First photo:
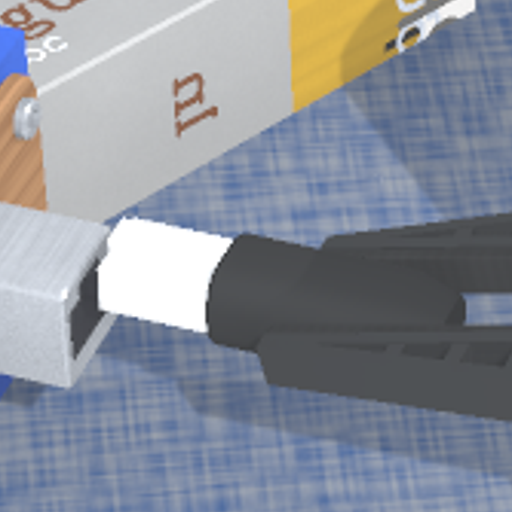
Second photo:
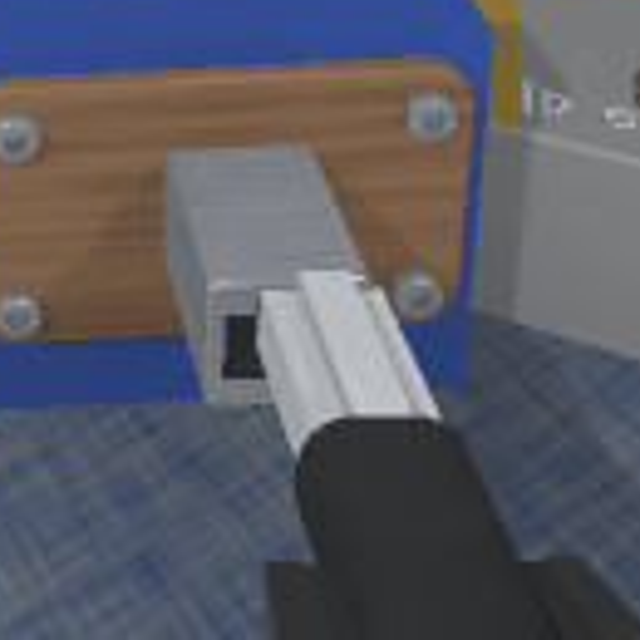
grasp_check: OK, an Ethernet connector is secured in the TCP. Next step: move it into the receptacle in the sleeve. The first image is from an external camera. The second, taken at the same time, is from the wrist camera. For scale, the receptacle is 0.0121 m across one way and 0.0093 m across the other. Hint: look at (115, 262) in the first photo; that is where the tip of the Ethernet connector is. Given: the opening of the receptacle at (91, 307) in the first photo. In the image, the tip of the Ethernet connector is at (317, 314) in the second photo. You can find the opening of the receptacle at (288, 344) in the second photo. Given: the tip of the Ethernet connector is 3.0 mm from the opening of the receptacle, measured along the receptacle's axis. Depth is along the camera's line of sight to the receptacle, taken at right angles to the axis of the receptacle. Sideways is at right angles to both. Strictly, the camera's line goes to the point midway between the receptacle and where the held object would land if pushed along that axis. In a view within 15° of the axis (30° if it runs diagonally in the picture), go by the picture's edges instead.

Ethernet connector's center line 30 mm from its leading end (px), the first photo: (337, 312)
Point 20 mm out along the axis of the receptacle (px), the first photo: (238, 340)
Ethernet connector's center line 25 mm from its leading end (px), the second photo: (426, 589)
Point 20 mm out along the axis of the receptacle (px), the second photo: (362, 551)
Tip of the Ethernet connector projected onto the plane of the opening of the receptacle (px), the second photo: (307, 288)
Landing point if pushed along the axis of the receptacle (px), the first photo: (93, 258)

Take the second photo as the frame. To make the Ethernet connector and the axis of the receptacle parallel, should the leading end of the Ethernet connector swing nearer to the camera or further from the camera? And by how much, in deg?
0°

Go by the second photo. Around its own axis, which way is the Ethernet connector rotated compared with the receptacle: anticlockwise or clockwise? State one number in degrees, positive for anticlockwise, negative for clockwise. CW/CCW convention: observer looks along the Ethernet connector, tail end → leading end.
-3

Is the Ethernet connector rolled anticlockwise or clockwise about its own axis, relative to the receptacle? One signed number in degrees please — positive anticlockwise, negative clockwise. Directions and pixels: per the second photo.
-3

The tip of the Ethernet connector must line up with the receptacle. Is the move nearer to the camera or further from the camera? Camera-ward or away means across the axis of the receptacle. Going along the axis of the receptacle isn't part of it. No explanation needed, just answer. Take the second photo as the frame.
Further

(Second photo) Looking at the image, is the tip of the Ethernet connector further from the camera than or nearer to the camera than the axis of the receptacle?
Nearer

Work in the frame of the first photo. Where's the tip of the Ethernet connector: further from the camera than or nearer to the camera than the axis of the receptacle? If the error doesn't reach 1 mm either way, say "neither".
Nearer
